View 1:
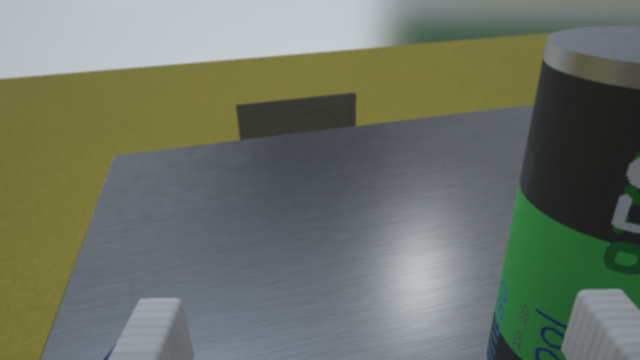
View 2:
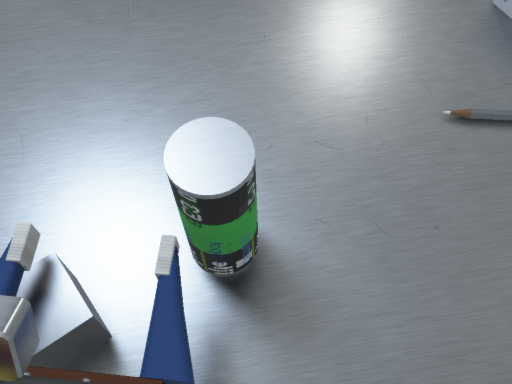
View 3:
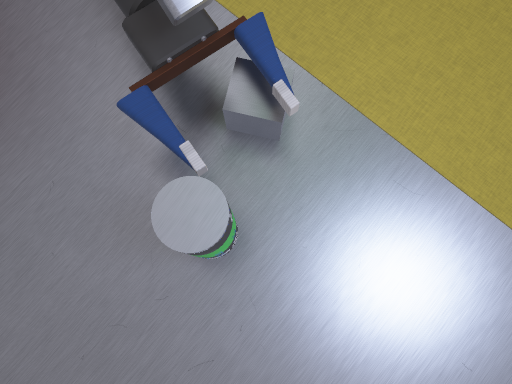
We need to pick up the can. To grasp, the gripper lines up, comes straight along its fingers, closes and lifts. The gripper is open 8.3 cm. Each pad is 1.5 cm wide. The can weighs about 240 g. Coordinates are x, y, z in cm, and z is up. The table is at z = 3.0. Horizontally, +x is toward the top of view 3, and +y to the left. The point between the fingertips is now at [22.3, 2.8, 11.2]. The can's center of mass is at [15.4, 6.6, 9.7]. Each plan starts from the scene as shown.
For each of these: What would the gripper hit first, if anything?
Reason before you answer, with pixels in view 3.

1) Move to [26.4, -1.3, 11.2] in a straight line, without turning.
Path of the gripper's tip: [249, 140] to [297, 93]
Height above the table: 8.2 cm to 8.2 cm
Nothing is in the way.
Answer: Nothing

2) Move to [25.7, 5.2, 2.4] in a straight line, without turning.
Path of the gripper's tip: [249, 140] to [227, 134]
Height above the table: 8.2 cm to -0.6 cm
After 2.1 cm, a finger hits the solid steel block at [282, 115].
Answer: The solid steel block
